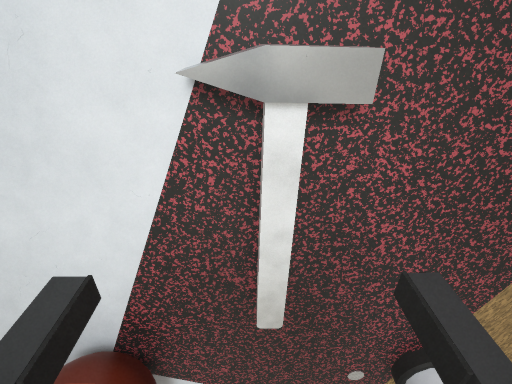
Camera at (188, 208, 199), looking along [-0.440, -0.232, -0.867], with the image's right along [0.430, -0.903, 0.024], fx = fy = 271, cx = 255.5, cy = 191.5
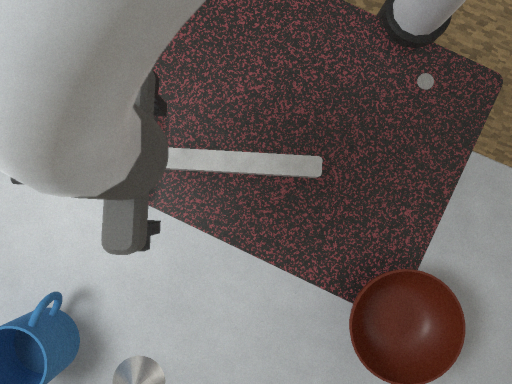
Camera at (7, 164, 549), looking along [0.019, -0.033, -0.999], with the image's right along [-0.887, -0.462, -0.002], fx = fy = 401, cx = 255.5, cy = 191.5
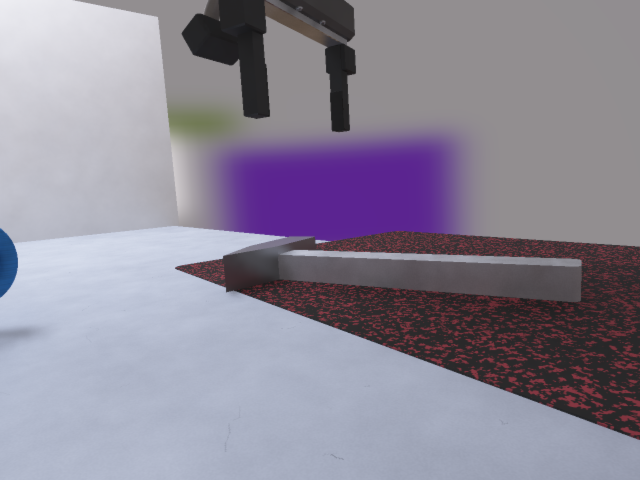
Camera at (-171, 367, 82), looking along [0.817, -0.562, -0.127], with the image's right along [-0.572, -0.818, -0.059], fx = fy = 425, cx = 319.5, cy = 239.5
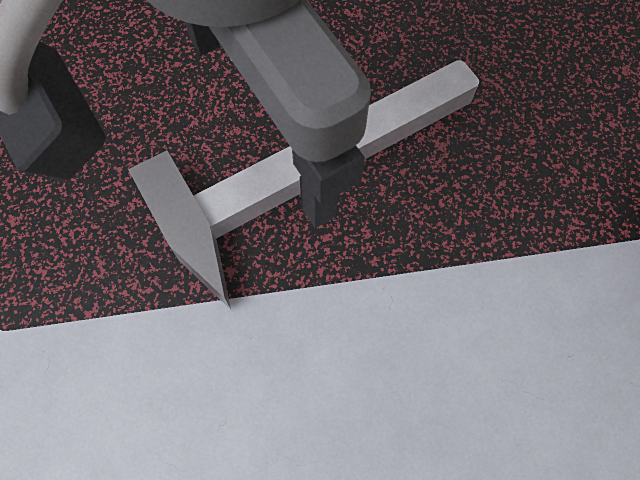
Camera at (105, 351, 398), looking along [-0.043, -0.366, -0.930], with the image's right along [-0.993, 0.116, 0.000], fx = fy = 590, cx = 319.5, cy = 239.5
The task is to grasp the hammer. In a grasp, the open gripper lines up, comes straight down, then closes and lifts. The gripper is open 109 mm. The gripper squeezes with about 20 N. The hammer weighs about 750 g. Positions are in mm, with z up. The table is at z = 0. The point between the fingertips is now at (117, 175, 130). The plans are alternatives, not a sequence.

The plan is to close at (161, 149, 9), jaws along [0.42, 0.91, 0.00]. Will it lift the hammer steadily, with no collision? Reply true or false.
false

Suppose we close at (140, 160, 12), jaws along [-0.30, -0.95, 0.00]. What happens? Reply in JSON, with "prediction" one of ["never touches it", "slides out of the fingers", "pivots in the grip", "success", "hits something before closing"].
{"prediction": "hits something before closing"}

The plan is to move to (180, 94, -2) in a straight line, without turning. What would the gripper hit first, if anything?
The hammer

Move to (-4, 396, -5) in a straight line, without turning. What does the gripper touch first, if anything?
The table
